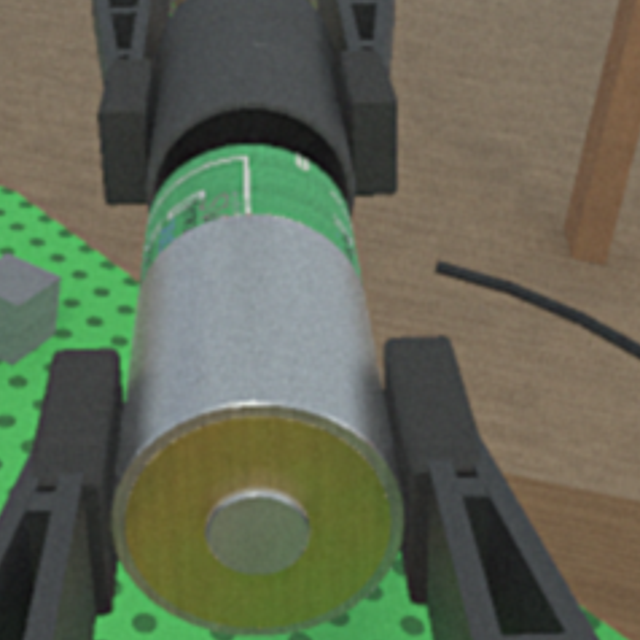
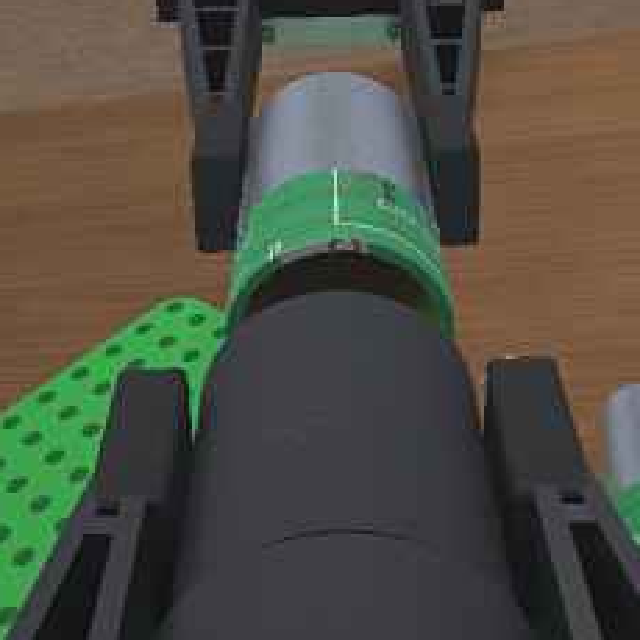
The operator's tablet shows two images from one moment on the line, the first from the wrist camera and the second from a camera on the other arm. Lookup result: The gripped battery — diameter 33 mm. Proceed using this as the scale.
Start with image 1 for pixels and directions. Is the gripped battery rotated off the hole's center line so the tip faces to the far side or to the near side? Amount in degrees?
0°
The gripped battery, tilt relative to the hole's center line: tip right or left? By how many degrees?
0°
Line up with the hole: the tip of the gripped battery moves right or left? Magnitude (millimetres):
right, 0.6 mm
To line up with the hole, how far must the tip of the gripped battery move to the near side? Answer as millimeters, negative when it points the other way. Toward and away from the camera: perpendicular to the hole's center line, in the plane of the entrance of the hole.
-0.4
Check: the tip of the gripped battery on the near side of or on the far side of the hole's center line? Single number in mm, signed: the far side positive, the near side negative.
-0.4
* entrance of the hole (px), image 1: (250, 196)
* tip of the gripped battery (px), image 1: (248, 236)
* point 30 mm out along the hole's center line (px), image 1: (254, 297)
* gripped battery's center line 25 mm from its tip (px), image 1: (251, 330)
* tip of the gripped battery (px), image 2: (340, 342)
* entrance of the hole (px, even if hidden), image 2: (338, 407)
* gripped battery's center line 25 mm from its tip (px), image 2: (337, 250)
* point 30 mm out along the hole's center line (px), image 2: (334, 282)
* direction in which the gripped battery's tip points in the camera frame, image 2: [0.00, 0.34, -0.94]
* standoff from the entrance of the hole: 13.8 mm
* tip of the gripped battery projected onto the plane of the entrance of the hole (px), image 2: (342, 404)
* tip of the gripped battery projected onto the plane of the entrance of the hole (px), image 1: (247, 194)
